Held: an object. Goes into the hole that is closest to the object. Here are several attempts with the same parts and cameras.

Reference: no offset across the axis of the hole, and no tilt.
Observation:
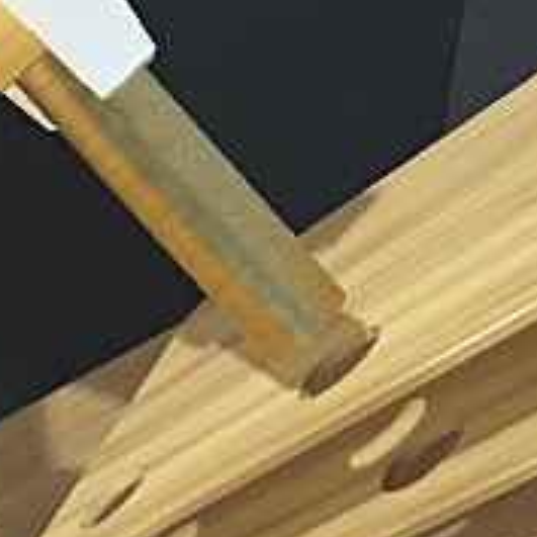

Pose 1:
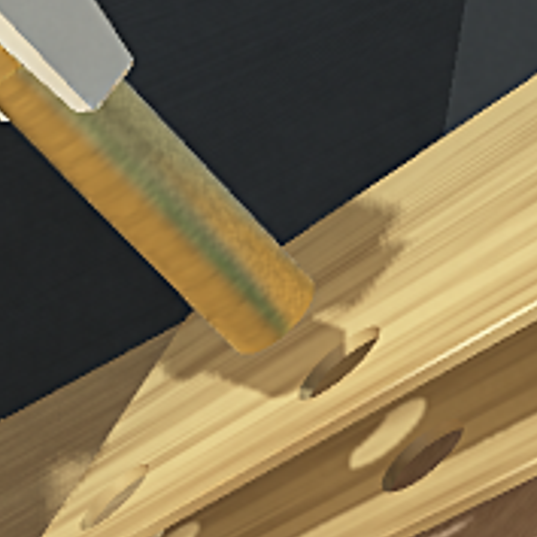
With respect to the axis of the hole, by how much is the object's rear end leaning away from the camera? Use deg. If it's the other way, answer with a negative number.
-13
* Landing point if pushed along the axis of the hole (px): (327, 374)
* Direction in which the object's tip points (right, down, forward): [0.67, 0.62, 0.40]

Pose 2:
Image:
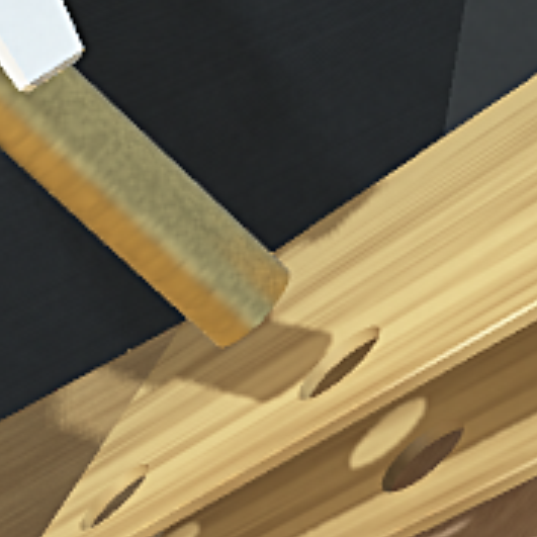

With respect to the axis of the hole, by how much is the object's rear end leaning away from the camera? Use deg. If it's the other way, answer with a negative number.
-5

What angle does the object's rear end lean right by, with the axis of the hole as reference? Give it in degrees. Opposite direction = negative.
-5
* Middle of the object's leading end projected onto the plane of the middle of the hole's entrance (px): (320, 382)
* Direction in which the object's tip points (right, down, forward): [0.73, 0.63, 0.28]

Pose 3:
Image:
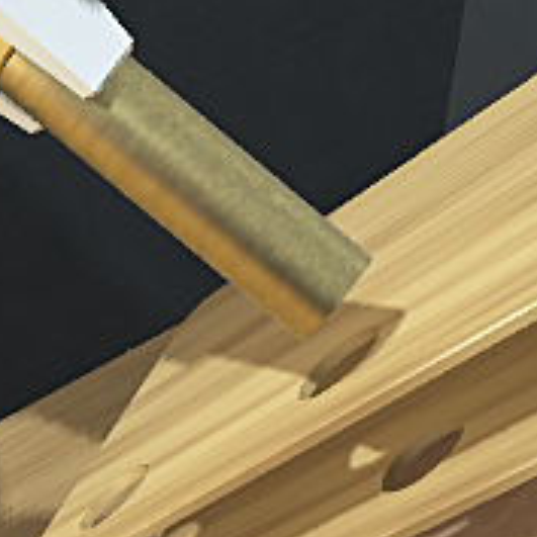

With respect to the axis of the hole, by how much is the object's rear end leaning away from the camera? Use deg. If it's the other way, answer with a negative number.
10

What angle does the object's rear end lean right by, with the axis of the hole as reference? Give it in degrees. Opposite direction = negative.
-8
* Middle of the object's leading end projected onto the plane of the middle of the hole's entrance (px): (387, 356)
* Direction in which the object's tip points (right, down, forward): [0.77, 0.64, 0.01]
